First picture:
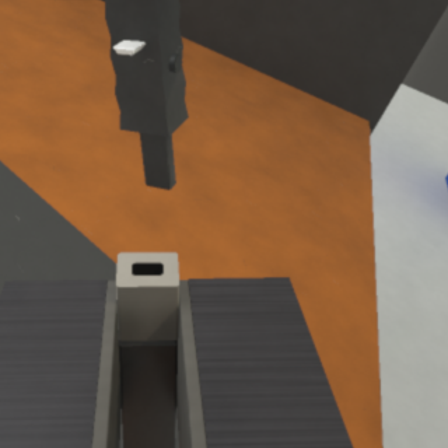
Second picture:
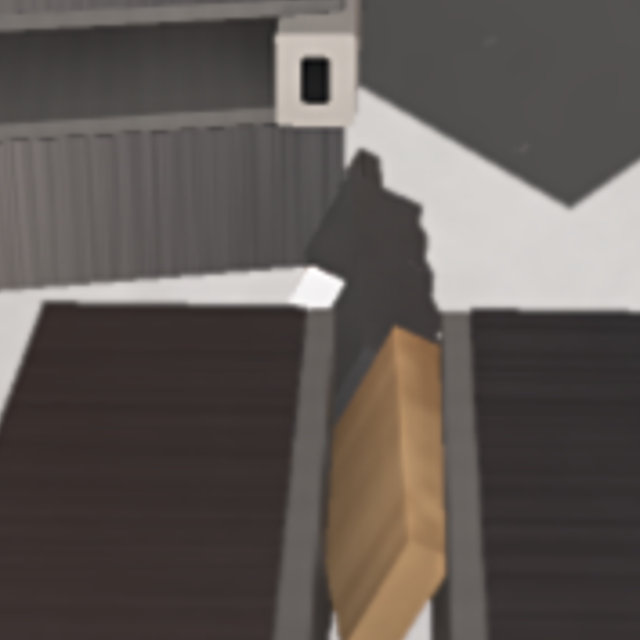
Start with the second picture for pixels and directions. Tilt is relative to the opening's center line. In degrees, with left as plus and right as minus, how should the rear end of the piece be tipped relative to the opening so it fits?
+3.5°
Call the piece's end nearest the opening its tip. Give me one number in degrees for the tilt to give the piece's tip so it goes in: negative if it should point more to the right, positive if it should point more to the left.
-3.5°
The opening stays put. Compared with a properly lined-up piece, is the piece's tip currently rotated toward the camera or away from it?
The tip is rotated 5.4° away from the camera.
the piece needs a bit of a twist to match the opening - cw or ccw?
ccw
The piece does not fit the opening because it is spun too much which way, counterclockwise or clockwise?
clockwise
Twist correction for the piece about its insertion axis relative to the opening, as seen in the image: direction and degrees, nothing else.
counterclockwise 27.4°
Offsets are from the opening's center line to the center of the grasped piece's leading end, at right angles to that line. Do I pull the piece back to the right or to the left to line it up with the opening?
left
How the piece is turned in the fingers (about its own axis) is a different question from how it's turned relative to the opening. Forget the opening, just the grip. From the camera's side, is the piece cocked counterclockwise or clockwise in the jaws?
clockwise
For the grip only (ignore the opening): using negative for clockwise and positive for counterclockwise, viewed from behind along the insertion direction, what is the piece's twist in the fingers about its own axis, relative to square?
-27.2°
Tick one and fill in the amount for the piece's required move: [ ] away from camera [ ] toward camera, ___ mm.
Toward camera, 1.4 mm
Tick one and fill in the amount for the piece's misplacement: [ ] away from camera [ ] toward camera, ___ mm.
Away from camera, 1.4 mm
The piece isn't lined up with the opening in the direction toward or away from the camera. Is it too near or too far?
Too far
